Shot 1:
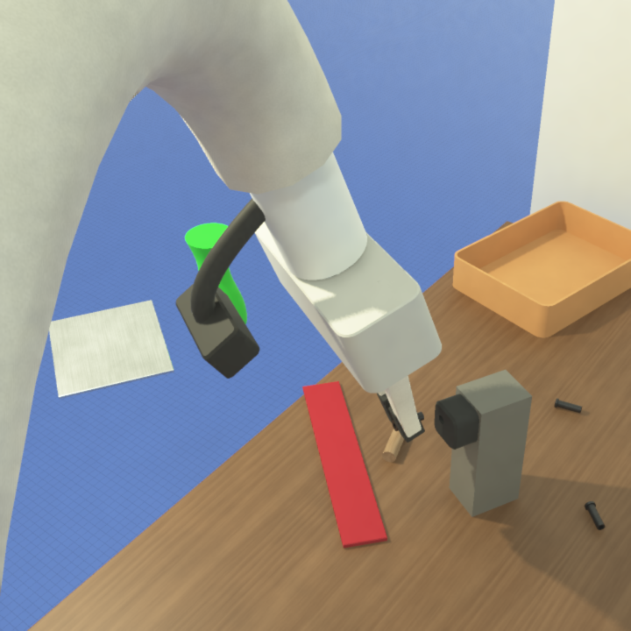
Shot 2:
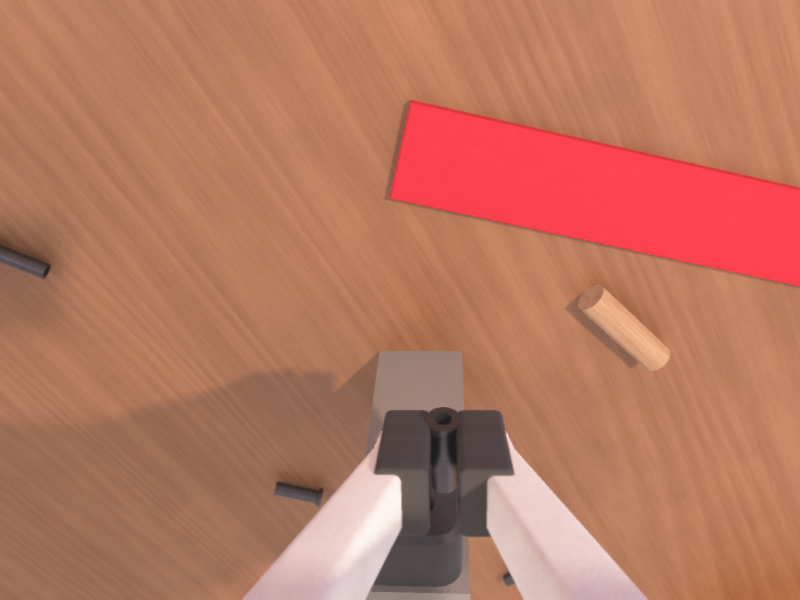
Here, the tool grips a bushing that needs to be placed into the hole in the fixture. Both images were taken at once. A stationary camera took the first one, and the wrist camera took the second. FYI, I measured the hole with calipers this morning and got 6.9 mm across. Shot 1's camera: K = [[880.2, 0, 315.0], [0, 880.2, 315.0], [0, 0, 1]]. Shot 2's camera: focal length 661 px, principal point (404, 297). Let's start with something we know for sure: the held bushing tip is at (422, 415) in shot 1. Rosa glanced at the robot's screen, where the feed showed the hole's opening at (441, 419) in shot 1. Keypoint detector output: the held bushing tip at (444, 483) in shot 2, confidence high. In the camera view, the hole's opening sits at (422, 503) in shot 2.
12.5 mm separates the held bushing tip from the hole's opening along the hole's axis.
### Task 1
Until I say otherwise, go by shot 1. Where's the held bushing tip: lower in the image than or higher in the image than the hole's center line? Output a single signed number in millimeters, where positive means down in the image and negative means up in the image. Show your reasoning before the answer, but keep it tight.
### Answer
Tip at (422, 415), hole at (441, 419)
Gap along the axis ≈ 12.5 mm
Pushed straight in, it lands at (437, 410)
Its miss has a component of 10.1 px up in the image
Scale that way ≈ 1.41 px/mm
Offset = 10.1 / 1.41 = 7.2 mm
So: -7.2

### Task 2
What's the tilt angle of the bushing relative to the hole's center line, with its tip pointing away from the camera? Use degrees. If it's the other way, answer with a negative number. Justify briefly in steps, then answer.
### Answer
Tip at (422, 415)
20 mm back along its center line: (397, 424)
If it were straight, that would be at (397, 424)
The difference has a component of 0.1 px away from the camera
At about 0.5 px/mm, that's 0.1 / 0.5 = 0.2 mm
Its rear end leans asin(0.2 / 20) = 1° that way, so its tip points towards the camera
So: -1

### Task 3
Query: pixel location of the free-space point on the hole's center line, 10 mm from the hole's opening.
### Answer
(429, 424)

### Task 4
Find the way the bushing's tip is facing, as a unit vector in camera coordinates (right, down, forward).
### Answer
[0.91, -0.28, 0.30]

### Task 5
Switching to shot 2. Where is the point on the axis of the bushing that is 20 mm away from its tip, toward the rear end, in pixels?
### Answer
(443, 426)

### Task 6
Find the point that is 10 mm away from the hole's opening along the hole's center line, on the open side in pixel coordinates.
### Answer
(421, 477)

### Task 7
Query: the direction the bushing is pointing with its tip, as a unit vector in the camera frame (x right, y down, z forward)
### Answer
[0.04, 0.84, 0.54]

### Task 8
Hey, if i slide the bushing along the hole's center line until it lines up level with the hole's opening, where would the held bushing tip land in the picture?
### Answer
(444, 515)
